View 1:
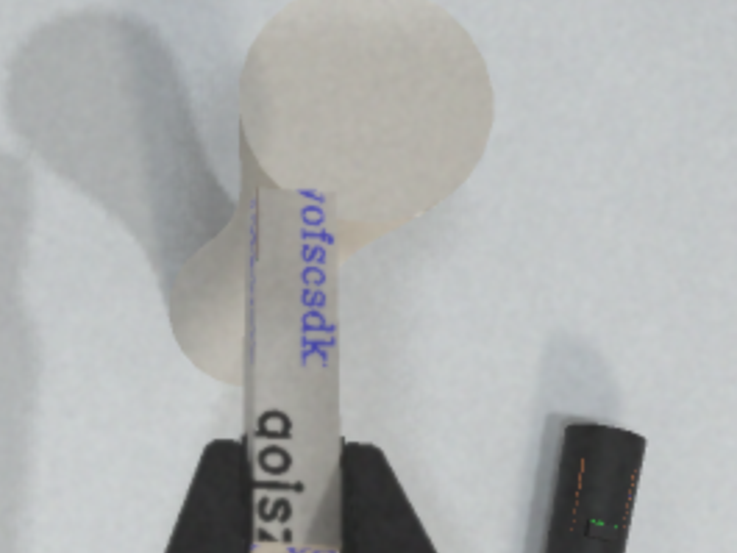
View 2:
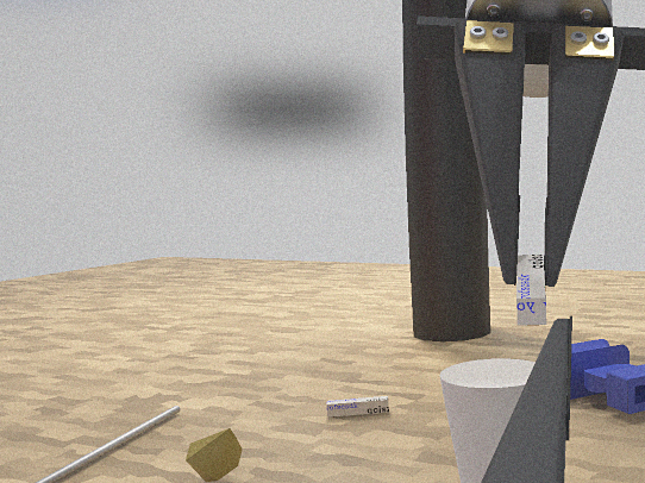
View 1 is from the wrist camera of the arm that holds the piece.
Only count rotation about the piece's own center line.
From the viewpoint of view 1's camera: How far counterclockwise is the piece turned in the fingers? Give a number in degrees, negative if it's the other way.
-5
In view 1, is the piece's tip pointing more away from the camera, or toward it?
away
